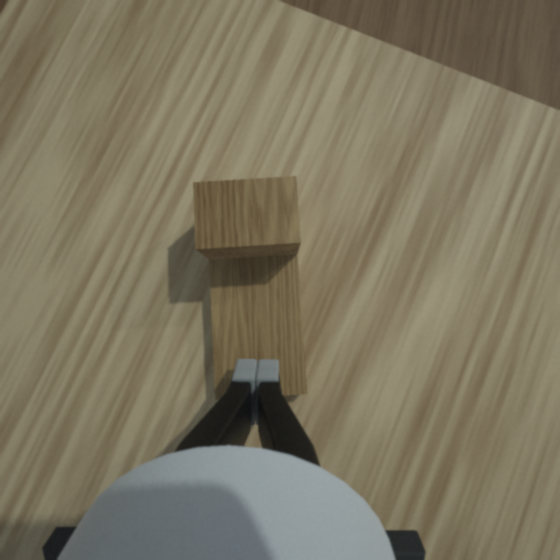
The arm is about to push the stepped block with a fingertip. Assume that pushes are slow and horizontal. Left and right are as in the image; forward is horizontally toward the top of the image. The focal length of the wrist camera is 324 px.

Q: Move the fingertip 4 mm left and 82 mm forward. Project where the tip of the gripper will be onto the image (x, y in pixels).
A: (251, 217)

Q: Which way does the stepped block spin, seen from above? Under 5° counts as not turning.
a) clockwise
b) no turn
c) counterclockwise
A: b
